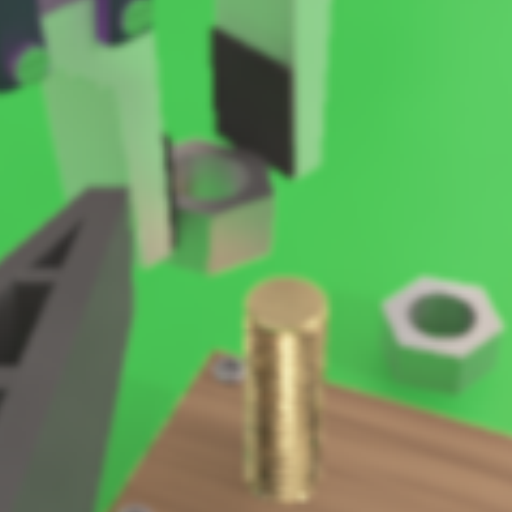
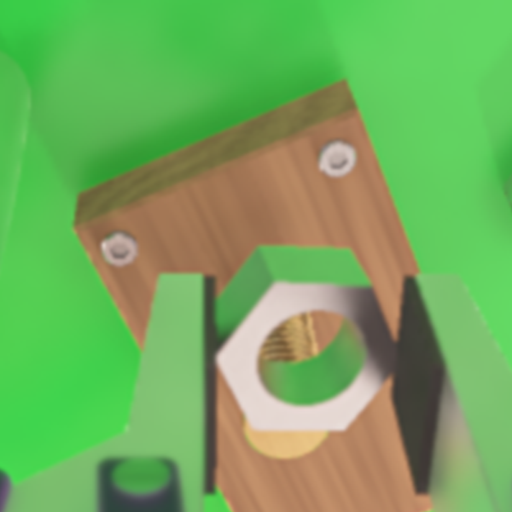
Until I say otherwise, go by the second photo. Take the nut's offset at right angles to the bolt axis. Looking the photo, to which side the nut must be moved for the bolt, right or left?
Left
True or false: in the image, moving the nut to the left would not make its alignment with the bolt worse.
True
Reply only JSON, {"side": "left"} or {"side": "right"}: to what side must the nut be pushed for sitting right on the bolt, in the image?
{"side": "left"}
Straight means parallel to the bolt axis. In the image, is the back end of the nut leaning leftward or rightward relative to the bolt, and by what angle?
Rightward, 7°
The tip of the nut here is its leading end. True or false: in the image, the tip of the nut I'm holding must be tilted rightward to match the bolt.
True
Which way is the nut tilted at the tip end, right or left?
Left
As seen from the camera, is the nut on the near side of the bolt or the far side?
near
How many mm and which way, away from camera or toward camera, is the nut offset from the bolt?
17.4 mm toward the camera.
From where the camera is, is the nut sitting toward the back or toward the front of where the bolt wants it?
front
